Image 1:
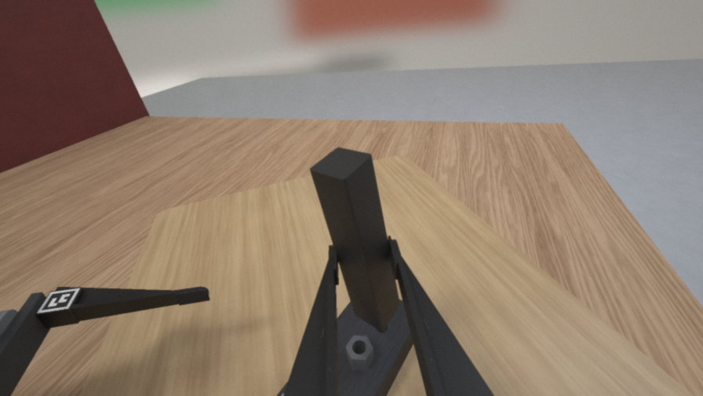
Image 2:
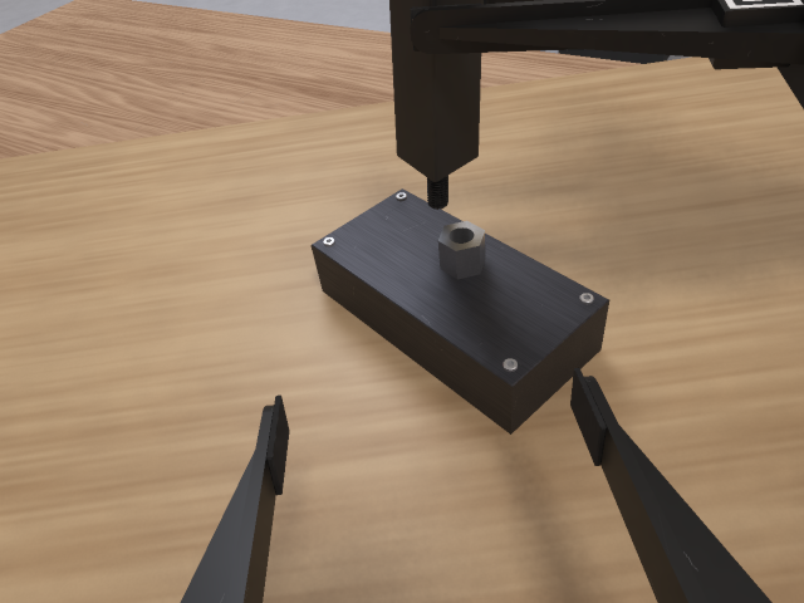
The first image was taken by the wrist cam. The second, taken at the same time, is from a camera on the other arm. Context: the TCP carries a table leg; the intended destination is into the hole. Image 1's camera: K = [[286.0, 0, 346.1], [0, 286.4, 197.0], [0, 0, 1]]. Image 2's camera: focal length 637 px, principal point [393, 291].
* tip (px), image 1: [381, 327]
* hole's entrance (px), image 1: [359, 347]
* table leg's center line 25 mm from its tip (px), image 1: [376, 306]
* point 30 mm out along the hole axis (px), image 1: [355, 319]
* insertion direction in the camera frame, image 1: [0.09, 0.83, 0.55]
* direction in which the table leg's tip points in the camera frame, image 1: [0.20, 0.77, 0.60]
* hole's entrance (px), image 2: [461, 235]
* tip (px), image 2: [437, 202]
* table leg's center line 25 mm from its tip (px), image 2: [437, 149]
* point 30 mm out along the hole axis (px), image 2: [458, 163]
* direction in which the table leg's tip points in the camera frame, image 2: [0.06, 0.64, 0.77]
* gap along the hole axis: 2.7 mm
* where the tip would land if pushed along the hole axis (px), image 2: [438, 208]
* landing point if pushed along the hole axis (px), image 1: [381, 329]

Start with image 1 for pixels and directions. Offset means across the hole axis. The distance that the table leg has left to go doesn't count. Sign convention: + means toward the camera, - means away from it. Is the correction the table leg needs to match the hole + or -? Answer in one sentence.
The correction is +.

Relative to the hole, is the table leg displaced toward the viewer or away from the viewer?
Away from the viewer

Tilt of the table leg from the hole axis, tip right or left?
right

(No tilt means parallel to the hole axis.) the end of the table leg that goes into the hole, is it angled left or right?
right

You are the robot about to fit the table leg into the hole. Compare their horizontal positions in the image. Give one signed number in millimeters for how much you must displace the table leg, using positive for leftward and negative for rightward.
+15.6 mm

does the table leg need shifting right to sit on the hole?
no

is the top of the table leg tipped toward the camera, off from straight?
yes
